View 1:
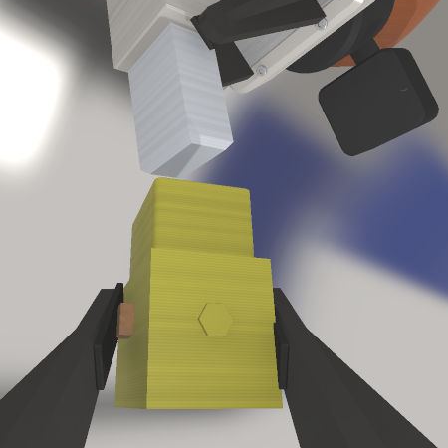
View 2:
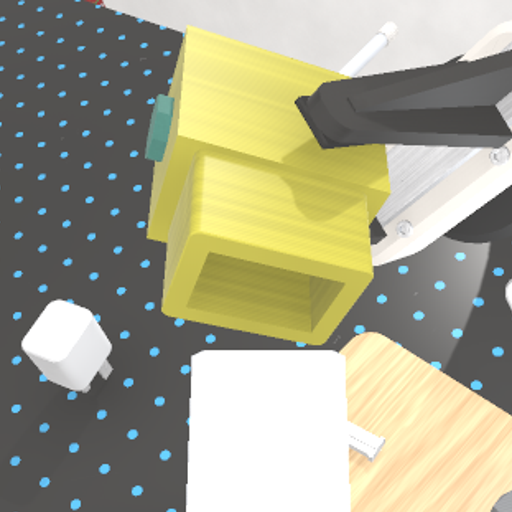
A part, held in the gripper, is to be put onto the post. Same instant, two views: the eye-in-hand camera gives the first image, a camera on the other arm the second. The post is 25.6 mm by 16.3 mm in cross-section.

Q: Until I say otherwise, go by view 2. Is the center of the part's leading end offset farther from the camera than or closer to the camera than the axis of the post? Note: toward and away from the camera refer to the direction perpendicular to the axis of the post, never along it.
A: farther

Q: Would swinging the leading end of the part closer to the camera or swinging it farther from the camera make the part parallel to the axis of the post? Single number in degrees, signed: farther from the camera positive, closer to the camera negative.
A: 10

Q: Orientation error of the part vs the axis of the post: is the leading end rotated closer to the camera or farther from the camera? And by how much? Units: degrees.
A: closer, 10 deg

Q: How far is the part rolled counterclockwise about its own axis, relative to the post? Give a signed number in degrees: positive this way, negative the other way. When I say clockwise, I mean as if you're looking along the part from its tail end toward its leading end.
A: 19

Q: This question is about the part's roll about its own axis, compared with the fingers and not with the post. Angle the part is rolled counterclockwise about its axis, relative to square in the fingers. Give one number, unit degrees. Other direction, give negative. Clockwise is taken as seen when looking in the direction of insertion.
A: -17
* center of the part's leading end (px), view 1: (185, 209)
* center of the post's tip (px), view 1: (186, 162)
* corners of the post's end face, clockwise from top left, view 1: (150, 174), (191, 143), (225, 150), (181, 178)
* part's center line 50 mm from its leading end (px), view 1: (186, 399)
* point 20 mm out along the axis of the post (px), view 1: (196, 226)
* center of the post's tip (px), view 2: (268, 363)
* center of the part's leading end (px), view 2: (264, 295)
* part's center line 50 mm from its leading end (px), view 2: (264, 116)
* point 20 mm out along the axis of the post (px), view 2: (268, 264)
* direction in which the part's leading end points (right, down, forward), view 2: [0.00, 0.87, -0.50]
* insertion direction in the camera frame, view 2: [0.00, 0.94, -0.33]
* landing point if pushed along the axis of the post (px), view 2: (263, 368)
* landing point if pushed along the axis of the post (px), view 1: (178, 162)

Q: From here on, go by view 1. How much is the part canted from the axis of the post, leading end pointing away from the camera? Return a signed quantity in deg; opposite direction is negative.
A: 6
